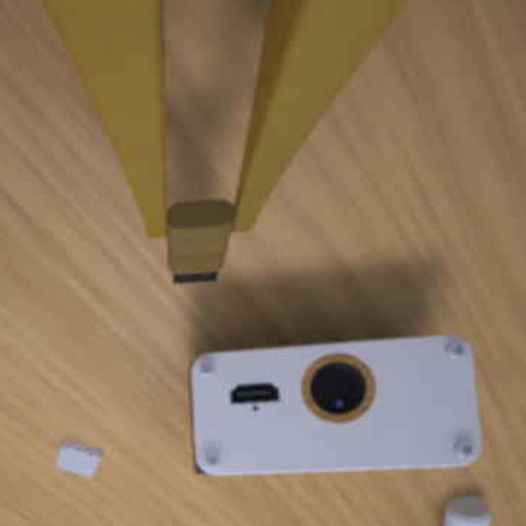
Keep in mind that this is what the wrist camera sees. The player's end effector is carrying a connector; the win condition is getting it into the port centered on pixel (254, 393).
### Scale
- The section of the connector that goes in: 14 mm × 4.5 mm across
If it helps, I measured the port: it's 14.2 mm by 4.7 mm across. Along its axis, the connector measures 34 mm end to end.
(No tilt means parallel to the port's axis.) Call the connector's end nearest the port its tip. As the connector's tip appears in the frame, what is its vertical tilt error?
Tip tilted down

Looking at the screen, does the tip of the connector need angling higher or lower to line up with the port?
Higher

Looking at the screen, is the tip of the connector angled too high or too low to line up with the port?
Too low

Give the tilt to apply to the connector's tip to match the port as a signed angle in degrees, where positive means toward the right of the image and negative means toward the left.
+4°

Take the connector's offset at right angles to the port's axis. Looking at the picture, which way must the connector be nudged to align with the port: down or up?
Down

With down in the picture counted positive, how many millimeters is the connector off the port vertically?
-37 mm

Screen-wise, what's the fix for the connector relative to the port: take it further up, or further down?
Take it further down on the screen.

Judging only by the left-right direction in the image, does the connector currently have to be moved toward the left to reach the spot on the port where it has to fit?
No

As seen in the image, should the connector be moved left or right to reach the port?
Right

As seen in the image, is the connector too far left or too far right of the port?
Too far left
